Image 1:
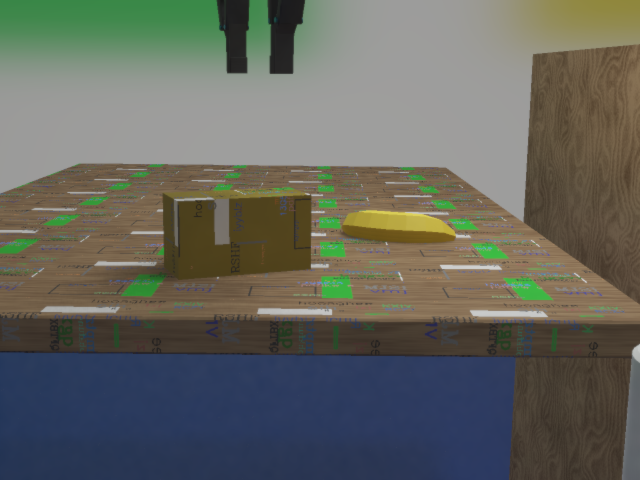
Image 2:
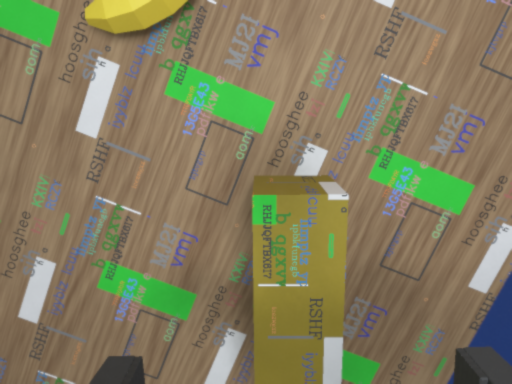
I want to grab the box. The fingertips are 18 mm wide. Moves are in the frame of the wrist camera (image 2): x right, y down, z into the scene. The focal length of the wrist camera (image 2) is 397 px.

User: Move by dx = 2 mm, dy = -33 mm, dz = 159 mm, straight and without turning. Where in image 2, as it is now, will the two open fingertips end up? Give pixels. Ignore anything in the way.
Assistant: (207, 234) and (349, 230)

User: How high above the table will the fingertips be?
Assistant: 21 mm

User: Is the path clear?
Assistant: Yes.
